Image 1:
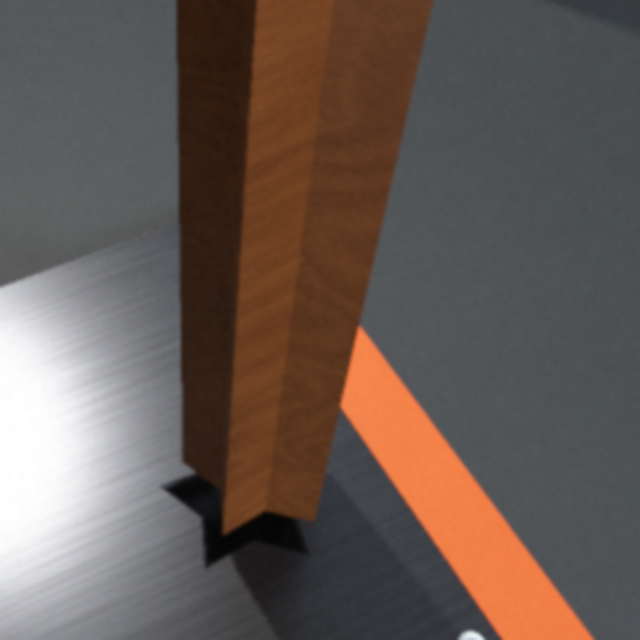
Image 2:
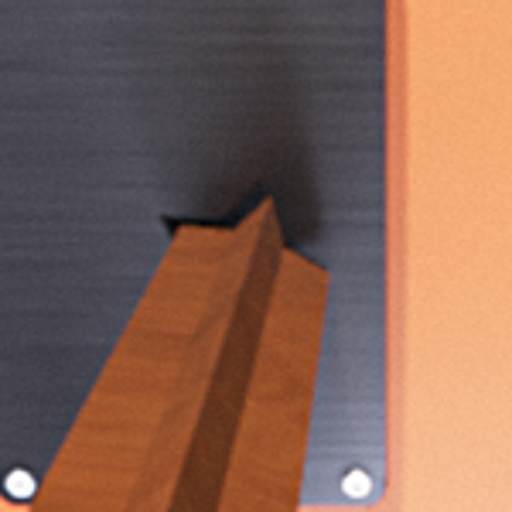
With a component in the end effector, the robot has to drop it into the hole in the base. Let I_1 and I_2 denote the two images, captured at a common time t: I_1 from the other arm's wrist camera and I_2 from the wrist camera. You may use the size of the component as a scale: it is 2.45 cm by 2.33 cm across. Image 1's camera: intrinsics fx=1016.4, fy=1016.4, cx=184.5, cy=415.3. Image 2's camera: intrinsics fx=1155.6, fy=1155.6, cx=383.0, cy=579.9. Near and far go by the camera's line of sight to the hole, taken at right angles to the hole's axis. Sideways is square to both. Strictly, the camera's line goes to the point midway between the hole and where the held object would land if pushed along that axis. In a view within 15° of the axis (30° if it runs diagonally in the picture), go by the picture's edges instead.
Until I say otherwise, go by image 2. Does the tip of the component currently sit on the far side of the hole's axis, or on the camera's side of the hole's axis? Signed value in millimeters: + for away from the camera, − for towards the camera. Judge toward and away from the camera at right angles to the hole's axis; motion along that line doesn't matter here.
-2
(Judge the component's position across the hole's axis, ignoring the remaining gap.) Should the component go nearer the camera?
No
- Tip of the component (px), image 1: (257, 473)
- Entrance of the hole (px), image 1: (244, 498)
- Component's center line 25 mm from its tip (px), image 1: (266, 390)
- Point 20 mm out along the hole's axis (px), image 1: (250, 437)
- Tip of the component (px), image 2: (250, 273)
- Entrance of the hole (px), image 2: (237, 268)
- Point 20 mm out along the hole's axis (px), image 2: (222, 310)
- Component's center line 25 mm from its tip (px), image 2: (232, 328)
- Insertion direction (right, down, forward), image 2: [0.00, -0.54, 0.84]
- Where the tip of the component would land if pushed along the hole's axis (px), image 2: (253, 263)
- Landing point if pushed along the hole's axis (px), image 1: (255, 487)
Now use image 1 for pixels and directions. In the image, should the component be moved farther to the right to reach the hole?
No
